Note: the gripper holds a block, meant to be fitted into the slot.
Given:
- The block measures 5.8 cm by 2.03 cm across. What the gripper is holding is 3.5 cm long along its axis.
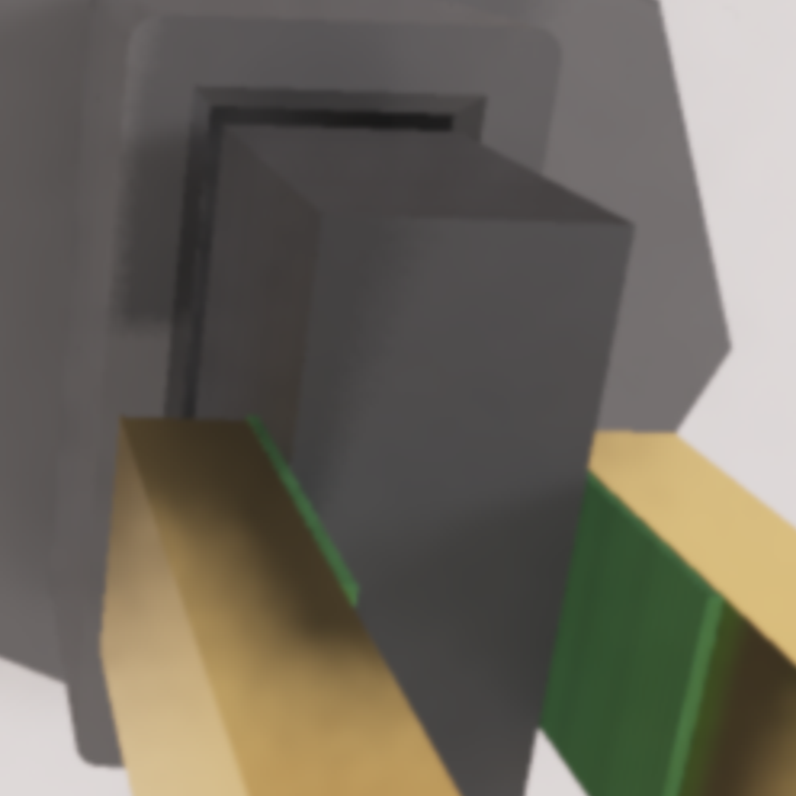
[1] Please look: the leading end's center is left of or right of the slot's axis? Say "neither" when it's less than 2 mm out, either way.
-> neither

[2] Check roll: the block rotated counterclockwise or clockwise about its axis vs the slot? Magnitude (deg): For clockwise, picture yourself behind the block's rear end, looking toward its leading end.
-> 0°

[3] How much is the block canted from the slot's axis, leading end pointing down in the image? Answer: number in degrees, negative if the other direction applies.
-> 0

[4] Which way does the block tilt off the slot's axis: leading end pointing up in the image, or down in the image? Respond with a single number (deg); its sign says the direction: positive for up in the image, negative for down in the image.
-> 0

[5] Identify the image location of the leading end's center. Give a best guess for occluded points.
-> (302, 442)

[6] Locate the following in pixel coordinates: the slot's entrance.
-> (298, 429)

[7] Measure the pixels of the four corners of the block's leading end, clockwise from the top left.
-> (223, 124), (459, 132), (371, 719), (165, 713)

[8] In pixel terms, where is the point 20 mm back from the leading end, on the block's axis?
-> (360, 533)

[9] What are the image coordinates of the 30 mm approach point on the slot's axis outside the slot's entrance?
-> (389, 571)

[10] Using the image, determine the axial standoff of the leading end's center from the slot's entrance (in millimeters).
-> 3.4

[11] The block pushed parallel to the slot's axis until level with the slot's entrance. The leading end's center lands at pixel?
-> (294, 429)
